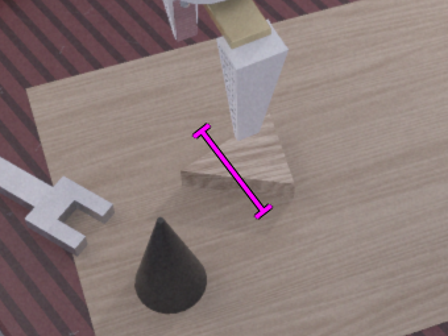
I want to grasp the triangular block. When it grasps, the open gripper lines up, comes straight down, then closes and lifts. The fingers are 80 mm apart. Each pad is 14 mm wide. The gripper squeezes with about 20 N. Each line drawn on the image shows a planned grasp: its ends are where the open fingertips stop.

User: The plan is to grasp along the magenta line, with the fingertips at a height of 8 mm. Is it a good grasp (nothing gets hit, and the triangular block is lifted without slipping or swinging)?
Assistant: Yes.
